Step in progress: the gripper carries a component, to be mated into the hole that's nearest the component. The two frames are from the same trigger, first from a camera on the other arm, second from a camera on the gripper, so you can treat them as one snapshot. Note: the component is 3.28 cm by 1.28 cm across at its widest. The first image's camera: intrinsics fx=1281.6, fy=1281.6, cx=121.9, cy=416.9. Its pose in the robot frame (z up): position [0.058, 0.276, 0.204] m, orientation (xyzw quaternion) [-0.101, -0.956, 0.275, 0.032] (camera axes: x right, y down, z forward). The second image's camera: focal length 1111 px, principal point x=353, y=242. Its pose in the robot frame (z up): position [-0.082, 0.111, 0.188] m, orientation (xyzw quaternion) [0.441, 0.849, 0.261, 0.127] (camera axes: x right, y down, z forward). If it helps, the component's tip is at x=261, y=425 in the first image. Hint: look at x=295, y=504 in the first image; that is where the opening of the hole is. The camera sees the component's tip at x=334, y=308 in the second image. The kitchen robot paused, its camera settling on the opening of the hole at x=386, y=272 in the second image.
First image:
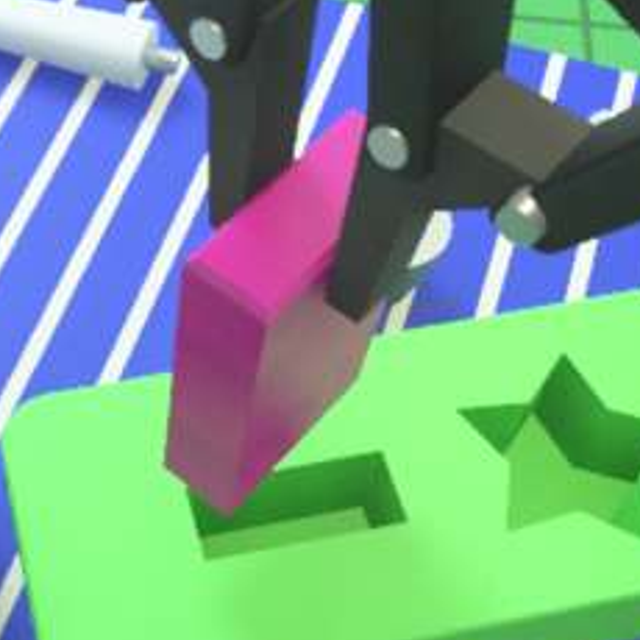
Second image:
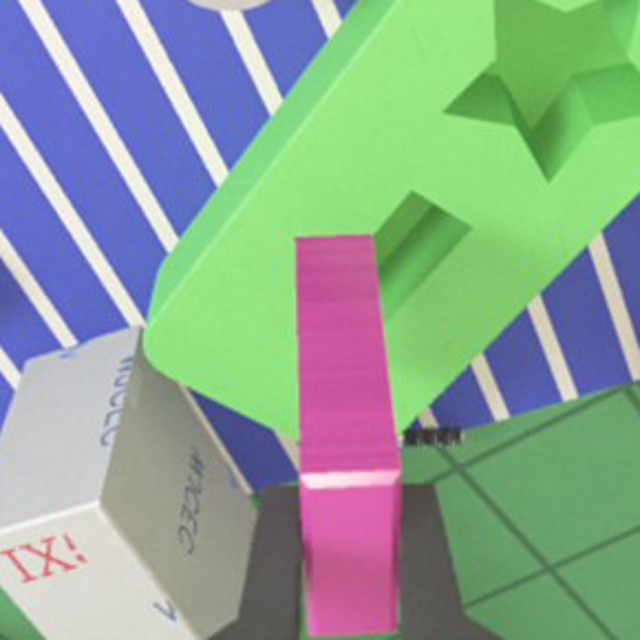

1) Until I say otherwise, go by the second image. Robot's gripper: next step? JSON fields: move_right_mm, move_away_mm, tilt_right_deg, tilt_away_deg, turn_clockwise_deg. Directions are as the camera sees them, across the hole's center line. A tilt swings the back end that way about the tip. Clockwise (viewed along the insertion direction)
{"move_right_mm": 9.5, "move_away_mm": 1.5, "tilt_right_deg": -2, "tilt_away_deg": -2, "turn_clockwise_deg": 36}

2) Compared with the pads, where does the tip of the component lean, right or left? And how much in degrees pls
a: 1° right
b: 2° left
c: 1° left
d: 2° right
b
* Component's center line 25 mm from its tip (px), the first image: x=281, y=339
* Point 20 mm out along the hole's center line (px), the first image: x=311, y=440
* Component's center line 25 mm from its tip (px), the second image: x=341, y=409
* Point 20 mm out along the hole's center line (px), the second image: x=391, y=341
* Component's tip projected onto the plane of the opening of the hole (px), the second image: x=334, y=267
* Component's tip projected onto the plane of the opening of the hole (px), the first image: x=254, y=464

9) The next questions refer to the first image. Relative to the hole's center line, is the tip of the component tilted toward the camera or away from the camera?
Away

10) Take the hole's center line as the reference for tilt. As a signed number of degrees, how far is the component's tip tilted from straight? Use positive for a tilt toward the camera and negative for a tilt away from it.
-3°
